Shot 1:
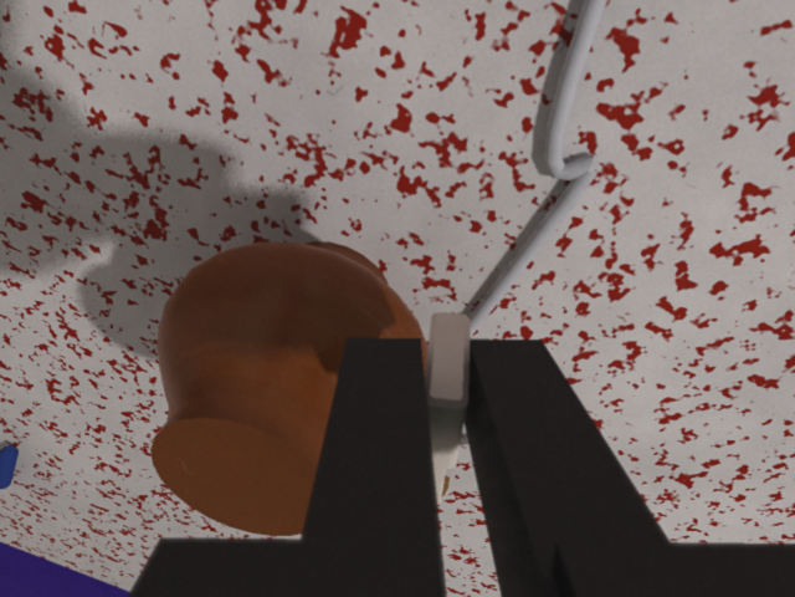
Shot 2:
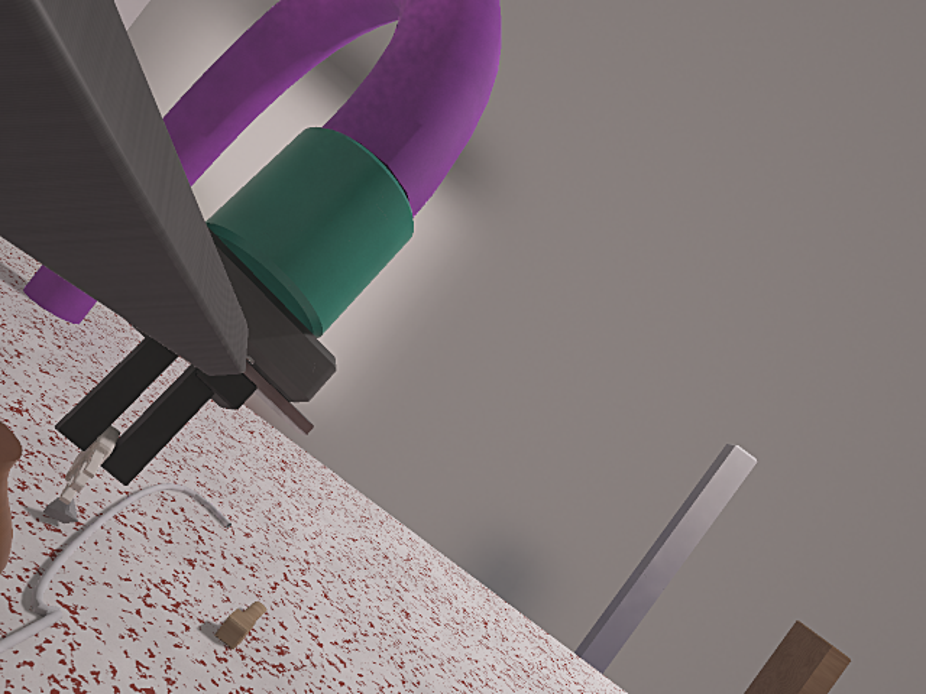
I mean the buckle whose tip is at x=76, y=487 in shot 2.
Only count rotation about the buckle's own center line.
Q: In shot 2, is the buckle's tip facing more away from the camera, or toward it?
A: toward

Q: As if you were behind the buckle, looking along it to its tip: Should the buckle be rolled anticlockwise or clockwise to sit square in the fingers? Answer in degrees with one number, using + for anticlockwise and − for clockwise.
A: 6
